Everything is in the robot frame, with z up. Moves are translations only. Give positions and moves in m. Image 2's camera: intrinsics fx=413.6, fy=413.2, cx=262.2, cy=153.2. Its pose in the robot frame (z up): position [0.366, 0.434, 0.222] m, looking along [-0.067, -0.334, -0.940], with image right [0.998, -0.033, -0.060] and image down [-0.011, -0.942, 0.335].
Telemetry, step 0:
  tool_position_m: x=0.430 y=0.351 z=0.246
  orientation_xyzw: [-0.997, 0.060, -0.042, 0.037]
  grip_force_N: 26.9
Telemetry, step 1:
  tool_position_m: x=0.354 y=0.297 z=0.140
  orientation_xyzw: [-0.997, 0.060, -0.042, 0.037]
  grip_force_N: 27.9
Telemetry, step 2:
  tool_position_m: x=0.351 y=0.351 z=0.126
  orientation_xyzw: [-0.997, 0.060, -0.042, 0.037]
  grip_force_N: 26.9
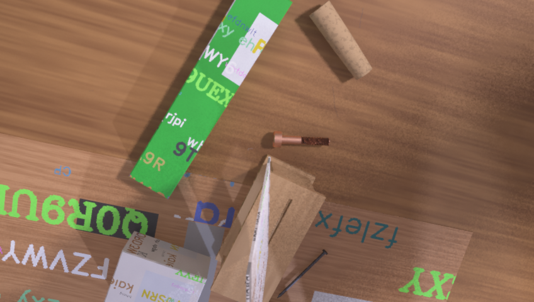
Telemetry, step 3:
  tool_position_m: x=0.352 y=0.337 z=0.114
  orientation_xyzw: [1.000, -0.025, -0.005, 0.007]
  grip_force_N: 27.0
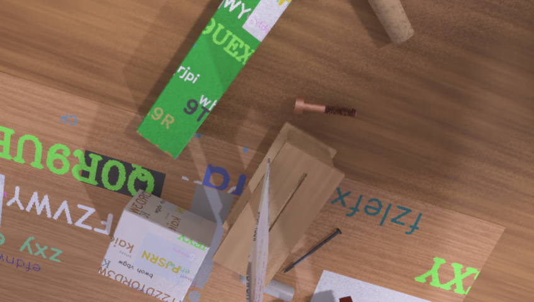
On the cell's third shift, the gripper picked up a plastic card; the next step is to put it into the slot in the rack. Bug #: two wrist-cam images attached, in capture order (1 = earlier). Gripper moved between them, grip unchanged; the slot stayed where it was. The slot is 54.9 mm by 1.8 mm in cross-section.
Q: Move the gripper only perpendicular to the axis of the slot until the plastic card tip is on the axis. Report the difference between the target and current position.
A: x=0.004 y=-0.006 z=0.000

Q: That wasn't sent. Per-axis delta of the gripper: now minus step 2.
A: x=0.001 y=-0.014 z=-0.012
